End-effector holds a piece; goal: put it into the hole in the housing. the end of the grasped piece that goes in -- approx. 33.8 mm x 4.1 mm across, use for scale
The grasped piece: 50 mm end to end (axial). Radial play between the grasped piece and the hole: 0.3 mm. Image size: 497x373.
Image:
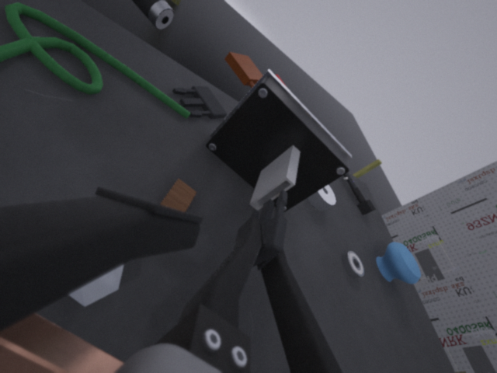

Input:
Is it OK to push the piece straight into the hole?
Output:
Yes. It's lined up and straight, so guide it straight in.
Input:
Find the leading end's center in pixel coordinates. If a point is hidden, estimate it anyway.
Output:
[269, 202]
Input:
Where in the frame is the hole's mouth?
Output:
[270, 194]
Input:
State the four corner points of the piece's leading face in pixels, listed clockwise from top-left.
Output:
[252, 211], [283, 189], [287, 193], [256, 214]
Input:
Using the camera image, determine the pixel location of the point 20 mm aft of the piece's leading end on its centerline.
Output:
[263, 223]
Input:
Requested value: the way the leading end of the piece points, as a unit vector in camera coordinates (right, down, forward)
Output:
[0.23, -0.58, 0.78]
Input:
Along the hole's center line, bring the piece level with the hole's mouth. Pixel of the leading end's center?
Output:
[271, 194]
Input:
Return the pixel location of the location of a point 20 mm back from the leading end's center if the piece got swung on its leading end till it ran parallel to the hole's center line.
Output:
[263, 223]
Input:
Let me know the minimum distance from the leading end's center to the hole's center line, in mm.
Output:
0.3 mm
